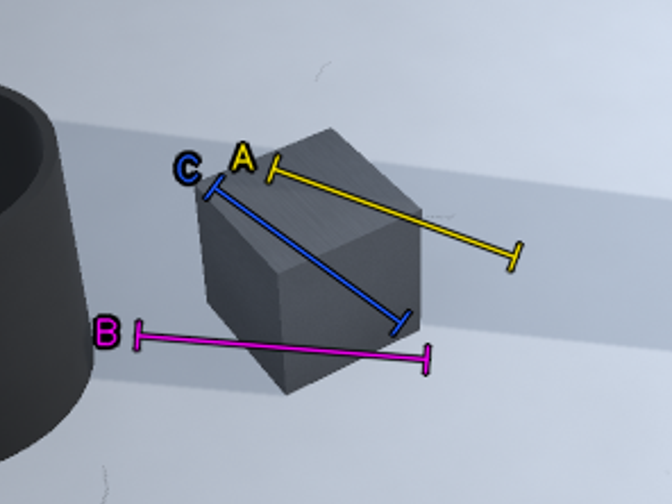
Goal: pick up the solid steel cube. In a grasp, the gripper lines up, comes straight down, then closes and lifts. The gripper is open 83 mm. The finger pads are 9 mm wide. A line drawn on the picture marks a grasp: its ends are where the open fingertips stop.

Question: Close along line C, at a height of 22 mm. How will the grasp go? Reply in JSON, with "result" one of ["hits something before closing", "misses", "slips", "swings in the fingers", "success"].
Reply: {"result": "success"}
